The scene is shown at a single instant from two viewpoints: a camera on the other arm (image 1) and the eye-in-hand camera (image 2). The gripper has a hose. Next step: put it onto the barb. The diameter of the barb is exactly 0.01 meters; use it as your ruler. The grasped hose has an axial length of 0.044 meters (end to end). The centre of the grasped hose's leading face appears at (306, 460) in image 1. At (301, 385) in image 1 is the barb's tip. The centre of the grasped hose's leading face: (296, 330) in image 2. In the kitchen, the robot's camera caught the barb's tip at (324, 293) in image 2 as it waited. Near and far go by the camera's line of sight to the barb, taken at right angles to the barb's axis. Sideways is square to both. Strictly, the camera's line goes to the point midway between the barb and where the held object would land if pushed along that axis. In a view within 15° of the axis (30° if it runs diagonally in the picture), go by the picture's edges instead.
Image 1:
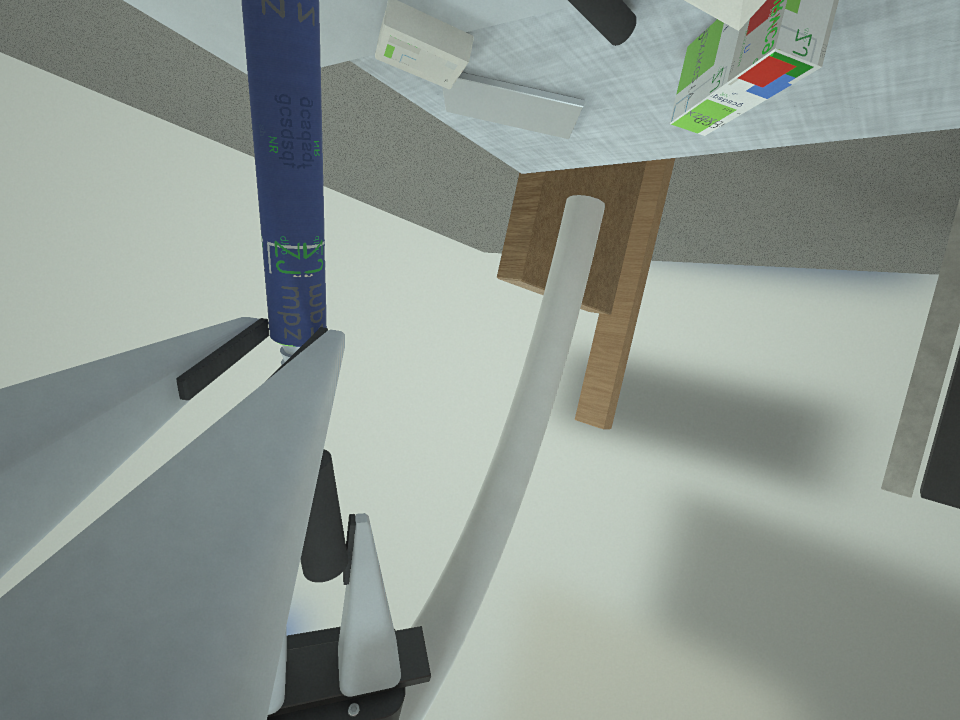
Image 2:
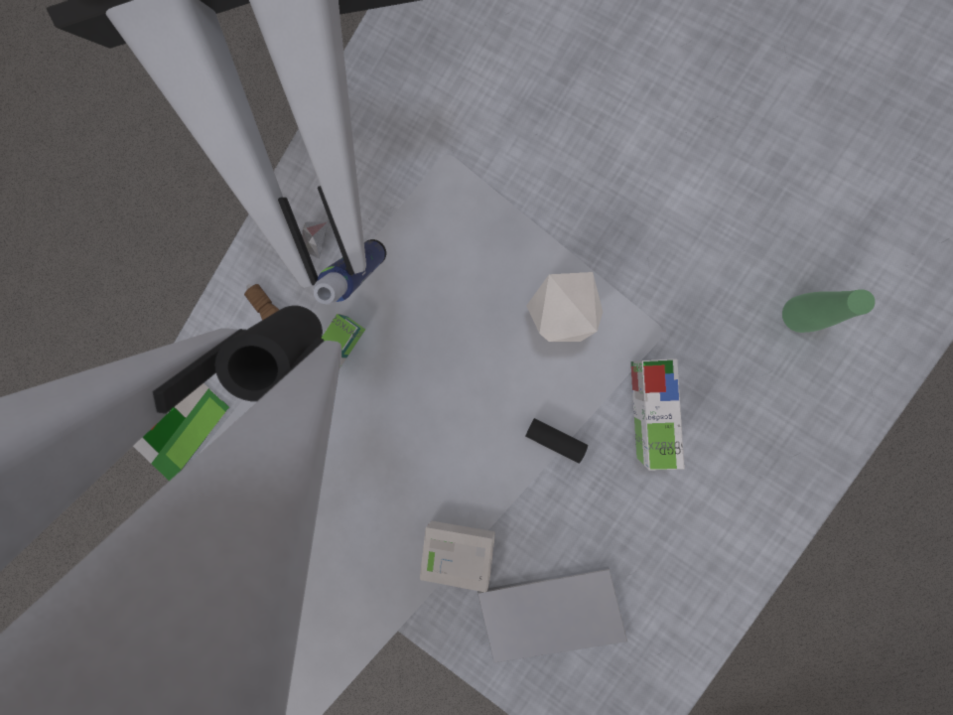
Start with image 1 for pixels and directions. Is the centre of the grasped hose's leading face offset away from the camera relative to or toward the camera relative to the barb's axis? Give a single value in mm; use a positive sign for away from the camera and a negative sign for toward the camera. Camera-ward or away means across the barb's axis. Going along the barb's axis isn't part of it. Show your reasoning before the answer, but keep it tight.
Image 1: leading end at (306, 460), barb at (301, 385)
Image 2: leading end at (296, 330), barb at (324, 293)
Let g be the gap along the axis, d the offset away from image 1's camera, and s the offset to the right in image 1
s ≈ 0.2 mm
In image 1 it looks 24.2 mm out along the axis: 0.86 g - 0.51 d = 24.2
In image 2 it looks 13.9 mm out along the axis: 0.36 g + 0.68 d - 0.64 s = 13.9
Solving: g = 30.7 mm, d = 4.4 mm
Answer: 4.4
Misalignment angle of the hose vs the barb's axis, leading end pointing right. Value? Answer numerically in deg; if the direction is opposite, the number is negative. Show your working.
Leading end at (306, 460)
30 mm back along its center line: (319, 533)
If it were straight, that would be at (309, 527)
The difference has a component of 9.8 px right
At about 3.08 px/mm, that's 9.8 / 3.08 = 3.2 mm
Its rear end leans asin(3.2 / 30) = 6° that way, so its leading end points left
Answer: -6
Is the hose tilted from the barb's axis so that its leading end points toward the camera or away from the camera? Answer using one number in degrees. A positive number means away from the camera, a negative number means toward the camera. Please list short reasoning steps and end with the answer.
Leading end at (306, 460)
30 mm back along its center line: (319, 533)
If it were straight, that would be at (309, 527)
The difference has a component of 8.7 px toward the camera
At about 2.19 px/mm, that's 8.7 / 2.19 = 4.0 mm
Its rear end leans asin(4.0 / 30) = 8° that way, so its leading end points away from the camera
Answer: 8
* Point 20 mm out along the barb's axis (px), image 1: (304, 441)
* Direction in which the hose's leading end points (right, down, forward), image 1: [-0.01, -0.92, -0.38]
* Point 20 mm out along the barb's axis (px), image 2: (307, 307)
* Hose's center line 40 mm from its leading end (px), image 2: (258, 363)
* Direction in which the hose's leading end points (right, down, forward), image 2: [-0.16, -0.25, 0.95]
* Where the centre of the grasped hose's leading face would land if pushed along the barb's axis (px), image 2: (324, 304)
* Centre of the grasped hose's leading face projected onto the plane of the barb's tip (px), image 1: (301, 377)
